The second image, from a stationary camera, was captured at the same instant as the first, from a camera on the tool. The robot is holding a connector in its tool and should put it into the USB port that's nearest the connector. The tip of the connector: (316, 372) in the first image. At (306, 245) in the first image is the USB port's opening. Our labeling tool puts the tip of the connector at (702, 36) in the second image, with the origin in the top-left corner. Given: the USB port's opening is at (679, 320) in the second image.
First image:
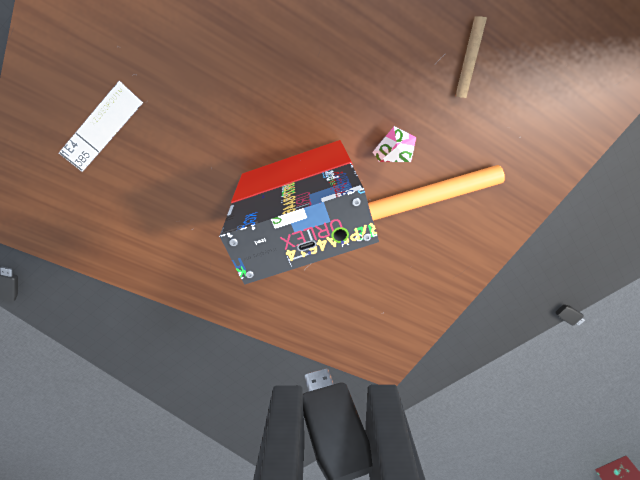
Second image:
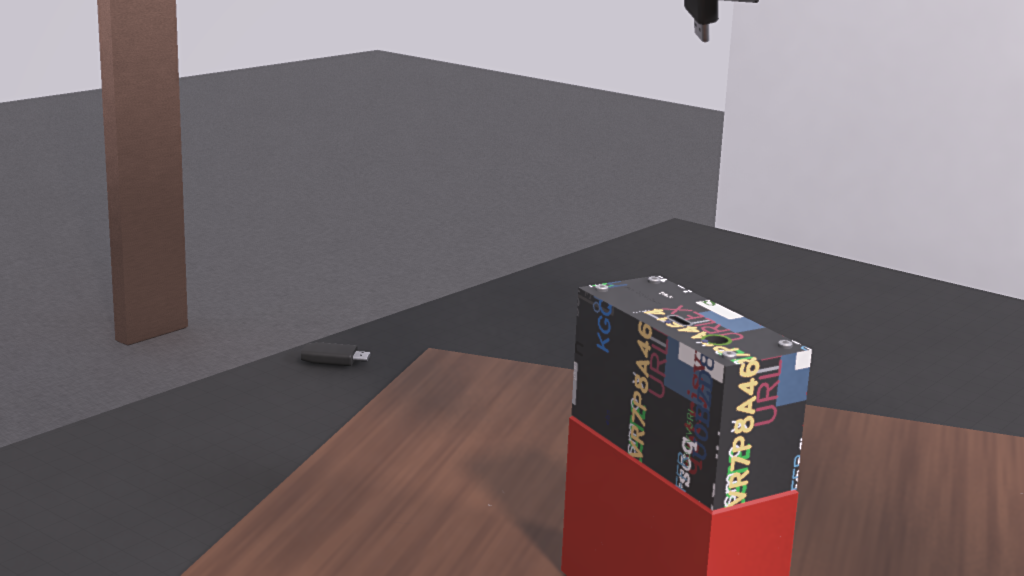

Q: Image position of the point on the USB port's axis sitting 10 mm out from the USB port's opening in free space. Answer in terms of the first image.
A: (307, 255)
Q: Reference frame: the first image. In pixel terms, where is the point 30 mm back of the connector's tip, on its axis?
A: (349, 470)
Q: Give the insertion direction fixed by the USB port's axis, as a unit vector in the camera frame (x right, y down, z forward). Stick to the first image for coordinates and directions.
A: [-0.07, -0.46, 0.89]
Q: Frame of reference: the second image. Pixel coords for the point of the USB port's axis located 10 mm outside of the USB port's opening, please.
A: (681, 289)
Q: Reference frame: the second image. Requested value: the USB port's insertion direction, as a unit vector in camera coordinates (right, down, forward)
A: [-0.04, 0.95, 0.31]
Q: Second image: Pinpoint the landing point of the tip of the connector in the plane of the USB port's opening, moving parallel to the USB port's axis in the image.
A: (679, 320)
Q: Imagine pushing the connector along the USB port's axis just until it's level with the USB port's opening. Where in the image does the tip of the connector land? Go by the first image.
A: (306, 245)
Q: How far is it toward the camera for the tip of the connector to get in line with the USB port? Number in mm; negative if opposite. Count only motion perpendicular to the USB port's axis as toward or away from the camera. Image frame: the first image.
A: 0
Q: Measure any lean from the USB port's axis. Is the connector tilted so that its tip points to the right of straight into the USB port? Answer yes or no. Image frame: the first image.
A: no
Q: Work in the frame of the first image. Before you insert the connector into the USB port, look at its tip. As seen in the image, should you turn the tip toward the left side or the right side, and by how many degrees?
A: The right side, 13 degrees
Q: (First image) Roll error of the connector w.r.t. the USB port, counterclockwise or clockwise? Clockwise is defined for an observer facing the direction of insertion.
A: Clockwise
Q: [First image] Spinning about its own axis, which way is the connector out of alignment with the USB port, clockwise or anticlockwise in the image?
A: It's out clockwise.
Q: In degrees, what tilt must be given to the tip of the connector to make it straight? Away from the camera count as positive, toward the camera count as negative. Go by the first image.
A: +12°
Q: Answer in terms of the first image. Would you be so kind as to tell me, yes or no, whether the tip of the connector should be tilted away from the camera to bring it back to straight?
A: Yes
